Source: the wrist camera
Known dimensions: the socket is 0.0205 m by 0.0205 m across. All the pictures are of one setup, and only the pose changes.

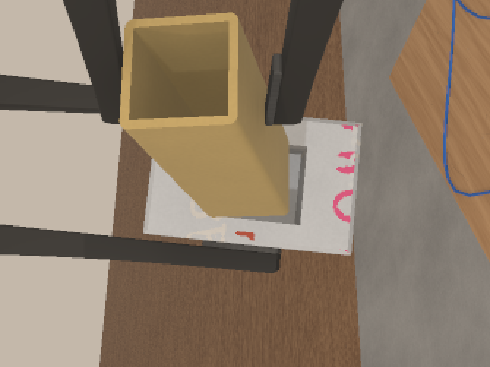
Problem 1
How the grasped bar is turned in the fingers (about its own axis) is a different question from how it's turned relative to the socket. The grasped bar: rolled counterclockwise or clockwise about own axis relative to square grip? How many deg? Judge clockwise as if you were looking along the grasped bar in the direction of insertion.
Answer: 1° clockwise
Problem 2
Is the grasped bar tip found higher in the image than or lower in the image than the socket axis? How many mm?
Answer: 0.2 mm higher
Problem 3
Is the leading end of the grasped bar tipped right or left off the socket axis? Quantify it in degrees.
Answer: 11° right
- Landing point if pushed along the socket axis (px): (246, 180)

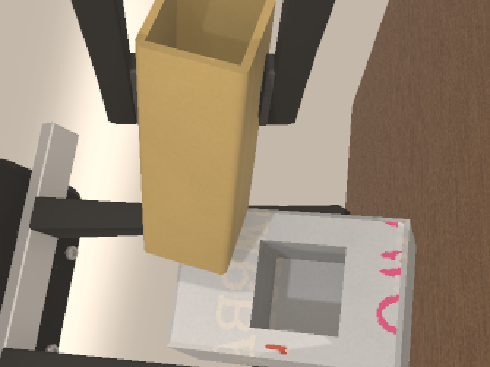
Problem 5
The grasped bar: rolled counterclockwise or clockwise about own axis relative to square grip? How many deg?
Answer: 18° clockwise
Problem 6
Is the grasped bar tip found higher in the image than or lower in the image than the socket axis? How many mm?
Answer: 13.6 mm higher
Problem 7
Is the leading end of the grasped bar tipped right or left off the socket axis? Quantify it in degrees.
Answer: 17° left
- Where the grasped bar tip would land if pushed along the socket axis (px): (205, 234)
